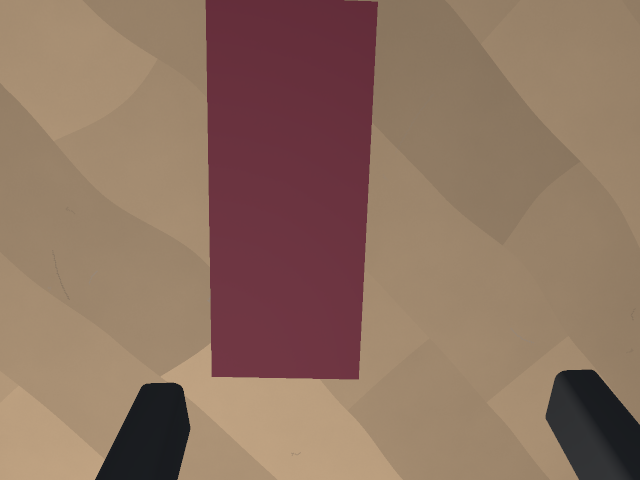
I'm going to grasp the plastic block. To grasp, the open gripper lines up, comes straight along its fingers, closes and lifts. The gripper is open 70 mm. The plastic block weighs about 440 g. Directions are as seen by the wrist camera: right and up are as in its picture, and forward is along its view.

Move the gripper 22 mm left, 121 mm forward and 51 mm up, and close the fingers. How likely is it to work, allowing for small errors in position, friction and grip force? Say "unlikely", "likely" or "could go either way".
likely

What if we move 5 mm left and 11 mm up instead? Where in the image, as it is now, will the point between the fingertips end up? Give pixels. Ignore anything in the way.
(344, 346)

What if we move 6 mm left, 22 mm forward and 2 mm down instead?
(333, 382)
